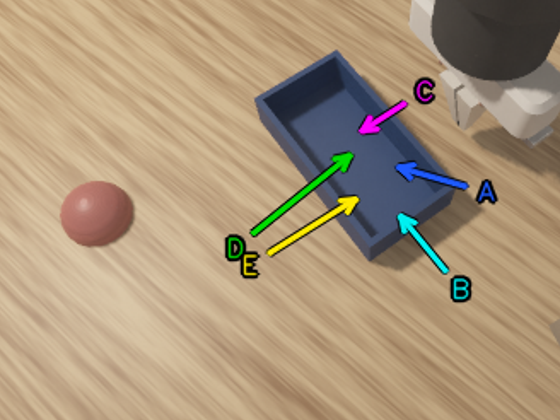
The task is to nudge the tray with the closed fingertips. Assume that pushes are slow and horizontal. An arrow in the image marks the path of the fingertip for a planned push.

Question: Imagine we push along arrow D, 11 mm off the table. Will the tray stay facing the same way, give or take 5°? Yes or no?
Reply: Yes
